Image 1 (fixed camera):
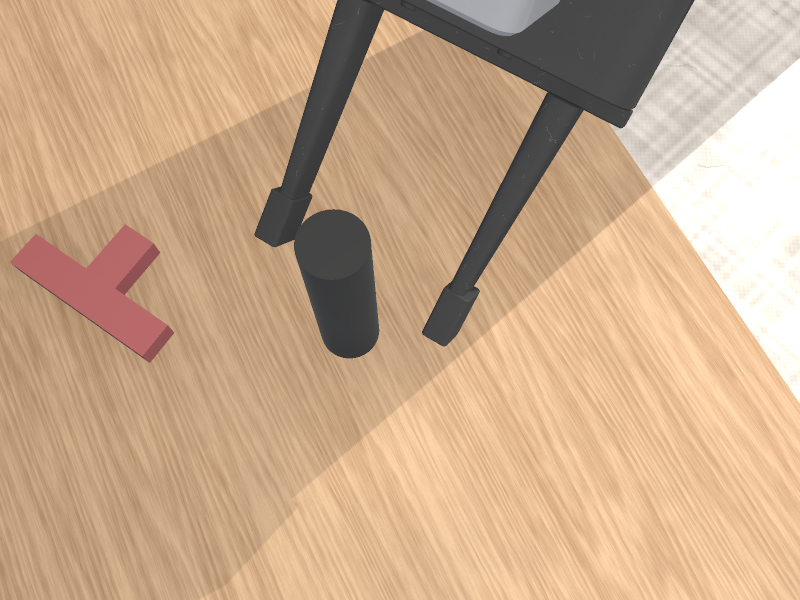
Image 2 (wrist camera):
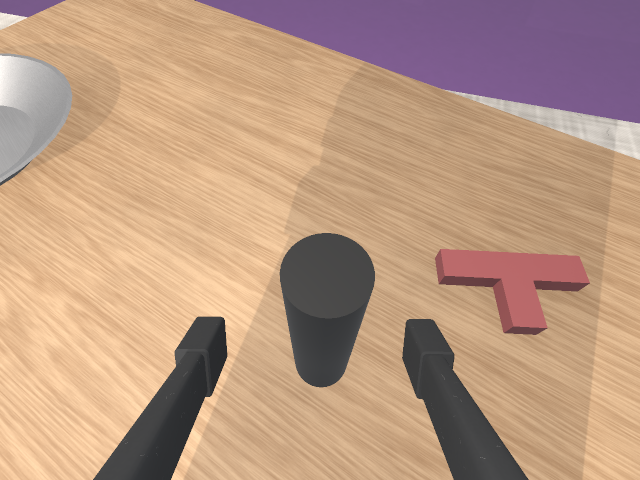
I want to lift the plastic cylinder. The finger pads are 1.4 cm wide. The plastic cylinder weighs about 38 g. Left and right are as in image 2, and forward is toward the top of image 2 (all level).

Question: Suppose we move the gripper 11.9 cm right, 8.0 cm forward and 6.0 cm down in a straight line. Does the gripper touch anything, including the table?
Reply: Yes.
